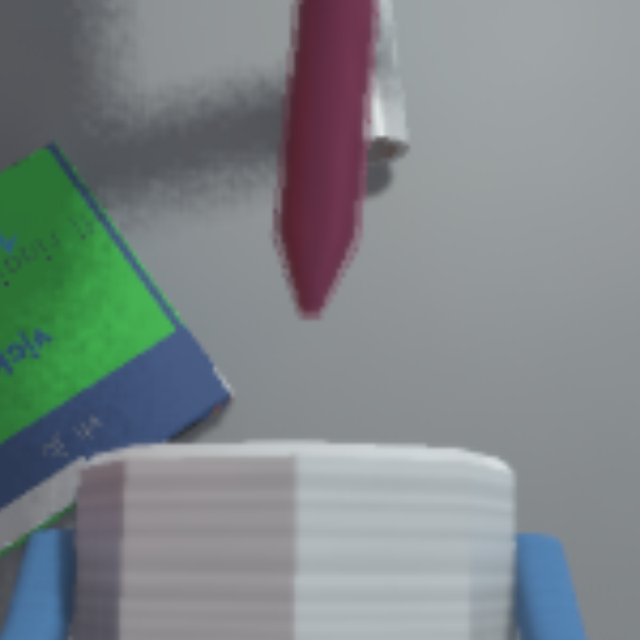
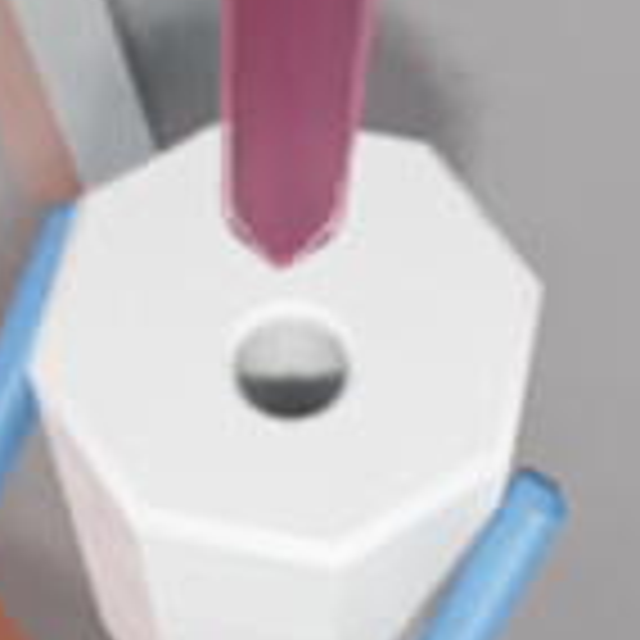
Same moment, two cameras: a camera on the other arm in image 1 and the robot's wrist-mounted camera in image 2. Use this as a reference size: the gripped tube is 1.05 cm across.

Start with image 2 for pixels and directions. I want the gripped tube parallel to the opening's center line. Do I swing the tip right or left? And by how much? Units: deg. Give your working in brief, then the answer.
Tip at (279, 257)
30 mm back along its center line: (293, 48)
If it were straight, that would be at (272, 26)
The difference has a component of 20.5 px right
At about 14.1 px/mm, that's 20.5 / 14.1 = 1.5 mm
Its rear end leans asin(1.5 / 30) = 3° that way, so its tip points left
Final answer: right, 3°
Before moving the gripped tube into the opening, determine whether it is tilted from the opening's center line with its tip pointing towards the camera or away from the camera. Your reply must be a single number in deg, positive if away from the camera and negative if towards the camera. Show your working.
If it were straight, the gripped tube would be seen about 32° from end-on
It's seen about 28° from end-on
Its rear end leans 32 - 28 = 4° towards the camera, so its tip points away from the camera
Final answer: 4
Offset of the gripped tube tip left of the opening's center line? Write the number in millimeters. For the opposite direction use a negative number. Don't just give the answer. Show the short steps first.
Tip at (279, 257), opening at (290, 361)
Gap along the axis ≈ 15.8 mm
Pushed straight in, it lands at (282, 348)
Its miss has a component of 8.3 px left
Scale that way ≈ 10.56 px/mm
Offset = 8.3 / 10.56 = 0.8 mm
Final answer: 0.8
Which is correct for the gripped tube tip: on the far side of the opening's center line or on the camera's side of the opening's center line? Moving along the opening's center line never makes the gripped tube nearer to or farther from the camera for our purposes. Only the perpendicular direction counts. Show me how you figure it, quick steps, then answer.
Image 2: tip at (279, 257), opening at (290, 361)
Image 1: tip at (309, 318), opening at (320, 455)
Let g be the gap along the axis, d the offset away from image 2's camera, and s the offset to the right in image 2
s ≈ -0.8 mm
In image 2 it looks 8.8 mm out along the axis: 0.48 g + 0.88 d = 8.8
In image 1 it looks 15.7 mm out along the axis: 1.0 g - 0.06 d - 0.04 s = 15.7
Solving: g = 15.8 mm, d = 1.4 mm
Final answer: far side
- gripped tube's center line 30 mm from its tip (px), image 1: (330, 71)
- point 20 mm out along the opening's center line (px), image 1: (322, 281)
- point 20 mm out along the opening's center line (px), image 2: (288, 244)
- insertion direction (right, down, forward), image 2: [-0.03, 0.31, 0.95]
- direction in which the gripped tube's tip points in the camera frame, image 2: [-0.08, 0.25, 0.97]
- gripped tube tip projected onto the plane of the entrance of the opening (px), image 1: (307, 455)
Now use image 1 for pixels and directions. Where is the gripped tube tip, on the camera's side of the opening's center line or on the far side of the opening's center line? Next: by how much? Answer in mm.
far side, 0.6 mm
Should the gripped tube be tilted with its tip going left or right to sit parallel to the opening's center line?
right
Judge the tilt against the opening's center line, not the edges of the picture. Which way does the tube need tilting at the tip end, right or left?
Right
